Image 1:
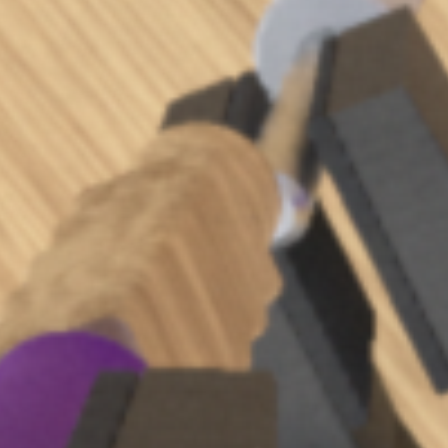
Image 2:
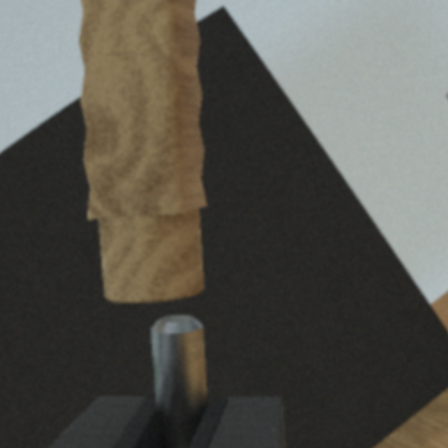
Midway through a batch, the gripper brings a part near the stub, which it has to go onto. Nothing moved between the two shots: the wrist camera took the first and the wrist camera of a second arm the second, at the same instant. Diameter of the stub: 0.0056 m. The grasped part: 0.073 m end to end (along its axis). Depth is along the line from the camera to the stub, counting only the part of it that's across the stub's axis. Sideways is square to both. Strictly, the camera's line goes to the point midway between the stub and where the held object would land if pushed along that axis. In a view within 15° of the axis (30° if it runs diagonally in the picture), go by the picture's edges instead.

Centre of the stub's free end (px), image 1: (268, 214)
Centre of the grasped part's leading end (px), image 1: (202, 199)
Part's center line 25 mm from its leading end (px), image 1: (125, 338)
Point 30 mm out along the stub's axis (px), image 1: (202, 389)
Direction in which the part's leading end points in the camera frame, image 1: [0.08, -0.37, 0.93]
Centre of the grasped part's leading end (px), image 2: (154, 294)
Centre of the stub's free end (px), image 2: (176, 318)
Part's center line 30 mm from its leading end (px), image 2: (140, 18)
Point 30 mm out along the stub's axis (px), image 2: (167, 31)
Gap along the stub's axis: 2 mm
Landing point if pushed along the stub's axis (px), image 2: (155, 312)
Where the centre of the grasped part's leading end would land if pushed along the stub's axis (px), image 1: (207, 189)
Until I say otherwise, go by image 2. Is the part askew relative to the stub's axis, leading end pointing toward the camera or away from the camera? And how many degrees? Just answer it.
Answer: Toward, 1°
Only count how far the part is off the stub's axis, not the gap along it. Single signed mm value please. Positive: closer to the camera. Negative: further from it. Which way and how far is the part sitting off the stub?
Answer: -4
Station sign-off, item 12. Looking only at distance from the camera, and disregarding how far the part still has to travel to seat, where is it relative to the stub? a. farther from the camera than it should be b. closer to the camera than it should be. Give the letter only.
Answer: a
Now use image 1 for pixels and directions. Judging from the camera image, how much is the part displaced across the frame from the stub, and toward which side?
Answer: 5 mm toward the left
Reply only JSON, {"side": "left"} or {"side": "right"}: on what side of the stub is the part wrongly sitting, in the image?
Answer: {"side": "left"}
